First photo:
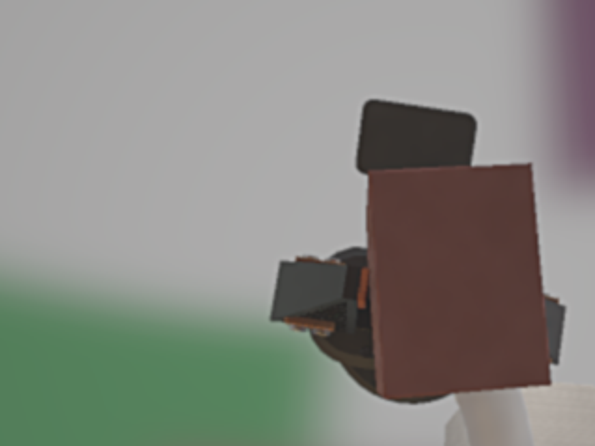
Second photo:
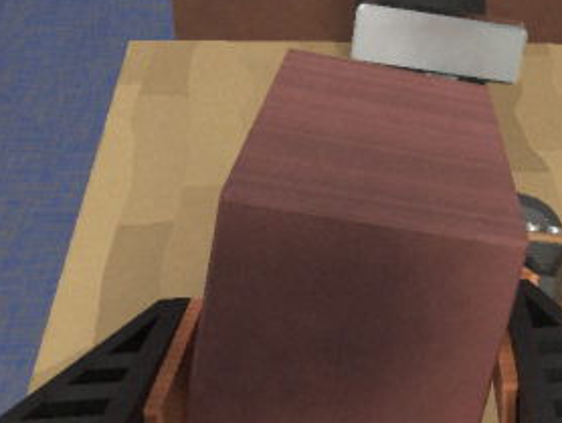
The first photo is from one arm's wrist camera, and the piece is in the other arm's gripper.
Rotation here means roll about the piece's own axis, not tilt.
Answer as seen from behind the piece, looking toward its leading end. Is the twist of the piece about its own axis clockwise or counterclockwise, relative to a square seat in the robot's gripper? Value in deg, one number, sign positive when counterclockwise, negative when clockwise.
-13
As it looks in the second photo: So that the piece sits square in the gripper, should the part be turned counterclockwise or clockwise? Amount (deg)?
13° counterclockwise
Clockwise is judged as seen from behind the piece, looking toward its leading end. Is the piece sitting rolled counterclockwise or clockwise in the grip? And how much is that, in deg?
13° clockwise
